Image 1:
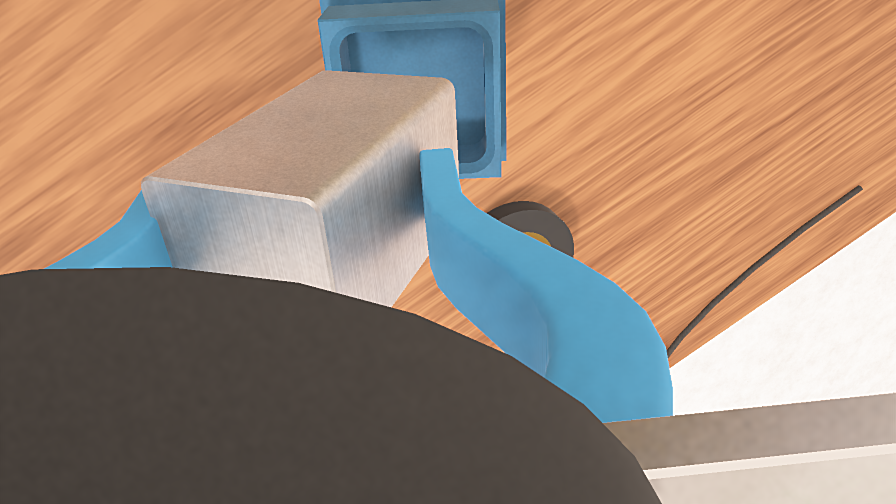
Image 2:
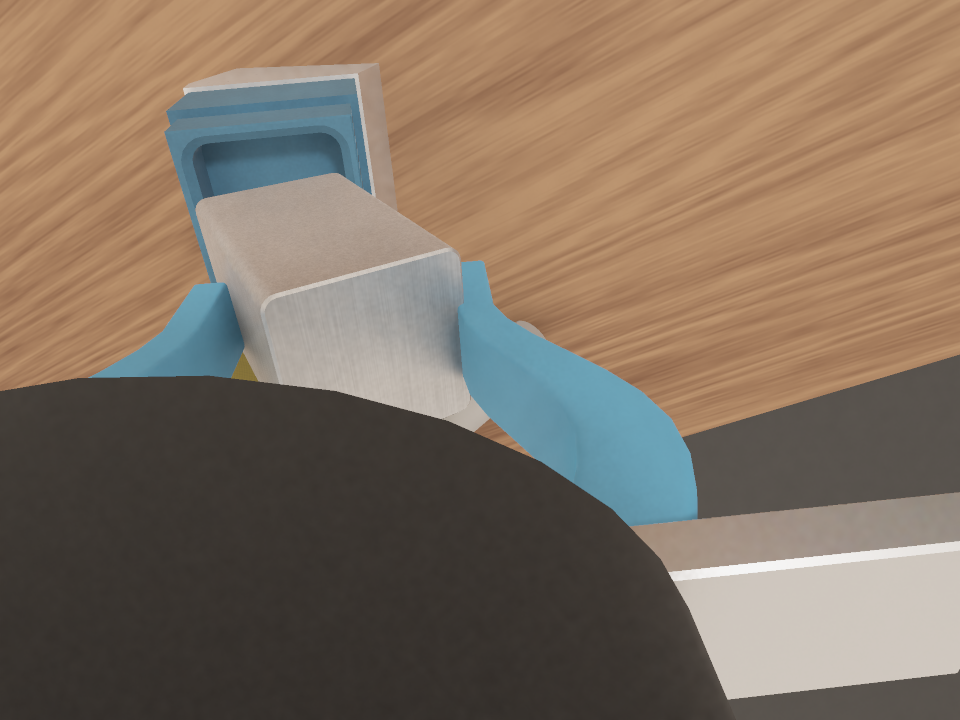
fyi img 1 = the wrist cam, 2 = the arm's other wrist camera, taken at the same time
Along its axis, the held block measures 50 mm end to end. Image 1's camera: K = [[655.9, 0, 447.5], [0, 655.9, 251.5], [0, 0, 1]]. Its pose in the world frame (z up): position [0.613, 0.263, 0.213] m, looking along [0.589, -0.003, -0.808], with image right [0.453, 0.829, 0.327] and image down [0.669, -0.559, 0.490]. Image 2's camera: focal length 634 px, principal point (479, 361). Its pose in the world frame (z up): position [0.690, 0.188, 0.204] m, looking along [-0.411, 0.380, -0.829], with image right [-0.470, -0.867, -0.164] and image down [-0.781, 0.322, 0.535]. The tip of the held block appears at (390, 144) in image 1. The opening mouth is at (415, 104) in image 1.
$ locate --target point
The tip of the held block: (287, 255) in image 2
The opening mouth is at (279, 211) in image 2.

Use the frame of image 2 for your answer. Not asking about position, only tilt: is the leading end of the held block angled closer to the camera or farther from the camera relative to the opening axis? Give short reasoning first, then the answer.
Leading end at (287, 255)
50 mm back along its center line: (380, 361)
If it were straight, that would be at (264, 388)
The difference has a component of 37.0 px closer to the camera
At about 5.9 px/mm, that's 37.0 / 5.9 = 6.3 mm
Its rear end leans asin(6.3 / 50) = 7° that way, so its leading end points farther from the camera
Answer: Farther
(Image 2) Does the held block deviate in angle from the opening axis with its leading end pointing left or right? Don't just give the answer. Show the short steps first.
Leading end at (287, 255)
50 mm back along its center line: (380, 361)
If it were straight, that would be at (264, 388)
The difference has a component of 108.1 px right
At about 7.07 px/mm, that's 108.1 / 7.07 = 15.3 mm
Its rear end leans asin(15.3 / 50) = 18° that way, so its leading end points left
Answer: Left
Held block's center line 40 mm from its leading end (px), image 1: (283, 243)
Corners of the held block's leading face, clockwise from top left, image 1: (318, 71), (452, 79), (459, 214), (338, 198)
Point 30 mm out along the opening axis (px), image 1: (405, 155)
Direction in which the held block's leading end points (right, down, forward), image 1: [0.35, -0.52, 0.78]
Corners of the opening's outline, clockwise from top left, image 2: (185, 147), (338, 132), (360, 267), (226, 284)
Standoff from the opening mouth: 26.3 mm
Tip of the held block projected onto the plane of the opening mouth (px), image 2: (294, 214)
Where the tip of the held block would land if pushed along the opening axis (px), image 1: (401, 100)
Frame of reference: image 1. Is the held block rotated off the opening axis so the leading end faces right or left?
Right
